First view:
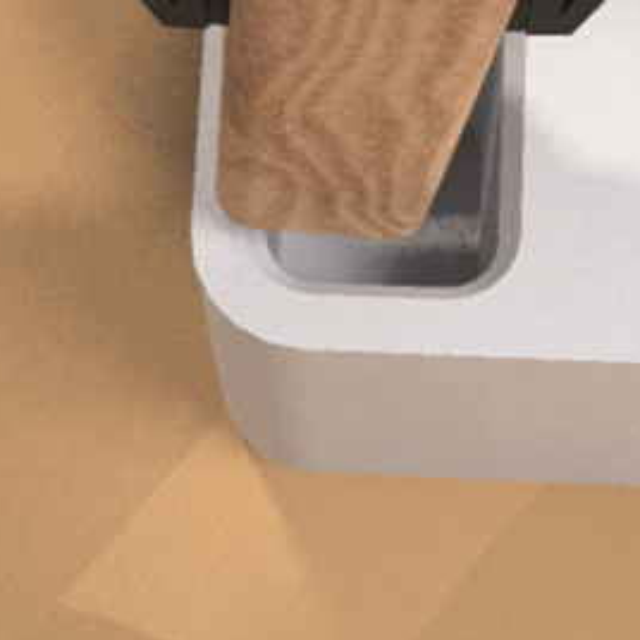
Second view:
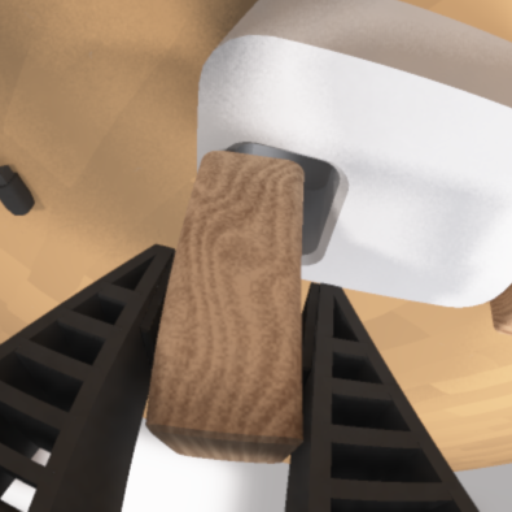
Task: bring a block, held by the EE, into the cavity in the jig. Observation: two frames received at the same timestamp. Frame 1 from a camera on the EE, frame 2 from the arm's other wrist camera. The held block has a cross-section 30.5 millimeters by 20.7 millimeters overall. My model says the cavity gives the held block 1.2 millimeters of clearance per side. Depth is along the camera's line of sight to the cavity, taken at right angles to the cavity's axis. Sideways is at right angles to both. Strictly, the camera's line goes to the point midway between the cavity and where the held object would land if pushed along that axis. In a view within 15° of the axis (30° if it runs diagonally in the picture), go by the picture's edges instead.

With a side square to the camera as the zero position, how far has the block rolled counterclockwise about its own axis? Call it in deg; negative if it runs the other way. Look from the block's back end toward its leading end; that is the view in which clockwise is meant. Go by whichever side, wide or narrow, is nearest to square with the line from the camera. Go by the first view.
10.1

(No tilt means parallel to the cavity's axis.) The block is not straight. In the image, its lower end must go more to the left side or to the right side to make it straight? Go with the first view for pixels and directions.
right

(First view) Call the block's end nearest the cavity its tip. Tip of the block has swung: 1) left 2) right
1

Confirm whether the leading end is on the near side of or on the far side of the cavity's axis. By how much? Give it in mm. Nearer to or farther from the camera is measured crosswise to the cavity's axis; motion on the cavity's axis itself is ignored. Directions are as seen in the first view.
far side, 2 mm

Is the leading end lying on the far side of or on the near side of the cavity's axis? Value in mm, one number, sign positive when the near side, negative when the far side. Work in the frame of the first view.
-2

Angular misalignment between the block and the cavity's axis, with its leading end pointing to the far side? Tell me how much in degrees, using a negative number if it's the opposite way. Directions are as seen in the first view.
0.2

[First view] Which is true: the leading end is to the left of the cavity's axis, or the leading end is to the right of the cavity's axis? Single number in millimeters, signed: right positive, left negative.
-6

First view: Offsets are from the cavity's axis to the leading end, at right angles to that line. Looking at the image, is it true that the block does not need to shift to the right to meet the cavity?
No

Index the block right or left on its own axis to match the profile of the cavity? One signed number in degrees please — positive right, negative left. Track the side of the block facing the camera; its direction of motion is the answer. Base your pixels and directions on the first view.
-0.7

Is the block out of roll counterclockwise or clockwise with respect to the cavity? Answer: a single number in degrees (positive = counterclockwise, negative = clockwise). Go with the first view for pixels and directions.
0.7
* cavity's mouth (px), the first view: (387, 121)
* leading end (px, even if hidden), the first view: (325, 93)
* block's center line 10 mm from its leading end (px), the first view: (338, 36)
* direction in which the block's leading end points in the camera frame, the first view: [-0.11, 0.17, 0.98]
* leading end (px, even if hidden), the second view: (248, 205)
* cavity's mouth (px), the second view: (276, 213)
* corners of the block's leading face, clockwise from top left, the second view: (205, 148), (302, 162), (283, 249), (207, 239)
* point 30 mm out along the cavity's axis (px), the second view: (247, 335)
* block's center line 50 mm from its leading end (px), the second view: (226, 448)
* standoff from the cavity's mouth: 1 mm
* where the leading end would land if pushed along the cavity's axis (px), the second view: (250, 200)
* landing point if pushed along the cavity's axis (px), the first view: (325, 100)
